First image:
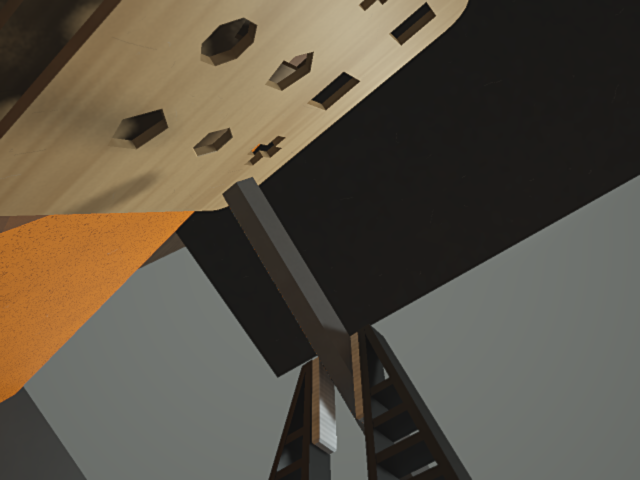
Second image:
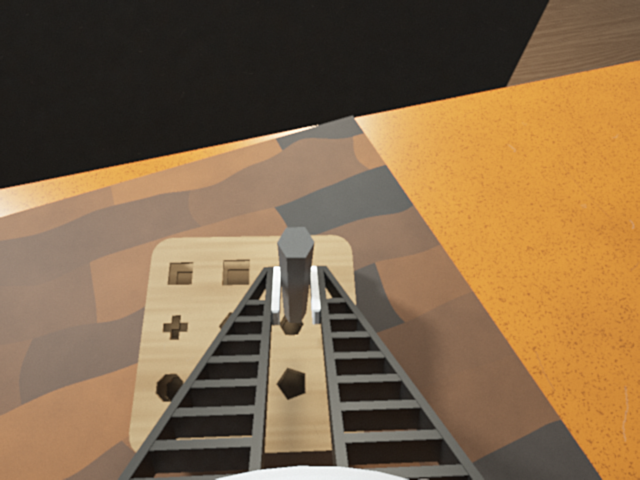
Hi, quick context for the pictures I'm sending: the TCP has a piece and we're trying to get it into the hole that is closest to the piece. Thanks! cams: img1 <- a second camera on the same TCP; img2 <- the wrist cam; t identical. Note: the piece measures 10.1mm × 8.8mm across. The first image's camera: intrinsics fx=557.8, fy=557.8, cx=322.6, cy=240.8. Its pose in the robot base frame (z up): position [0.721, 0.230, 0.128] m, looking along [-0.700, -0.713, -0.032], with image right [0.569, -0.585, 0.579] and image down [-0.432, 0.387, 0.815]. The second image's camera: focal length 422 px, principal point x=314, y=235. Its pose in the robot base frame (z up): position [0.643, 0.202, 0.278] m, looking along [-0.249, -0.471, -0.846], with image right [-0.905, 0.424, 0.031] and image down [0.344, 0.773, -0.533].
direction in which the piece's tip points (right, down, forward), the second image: [-0.04, 0.40, 0.91]
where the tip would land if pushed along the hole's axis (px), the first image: x=213, y=147
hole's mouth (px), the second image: x=291, y=324
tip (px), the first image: x=238, y=188
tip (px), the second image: x=295, y=313
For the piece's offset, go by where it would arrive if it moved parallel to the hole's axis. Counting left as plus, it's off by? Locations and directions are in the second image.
-1.7 mm
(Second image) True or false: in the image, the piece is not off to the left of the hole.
True
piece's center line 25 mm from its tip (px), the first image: x=288, y=271
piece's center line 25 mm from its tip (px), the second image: x=295, y=298
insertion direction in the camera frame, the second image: [-0.04, 0.40, 0.92]
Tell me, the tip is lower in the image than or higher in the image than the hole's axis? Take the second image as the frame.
higher
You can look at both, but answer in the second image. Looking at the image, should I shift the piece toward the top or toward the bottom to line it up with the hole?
Shift it toward the bottom of the image.
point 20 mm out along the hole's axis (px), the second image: x=291, y=314
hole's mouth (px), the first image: x=213, y=142
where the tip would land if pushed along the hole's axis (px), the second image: x=295, y=319
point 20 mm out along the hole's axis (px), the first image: x=253, y=207
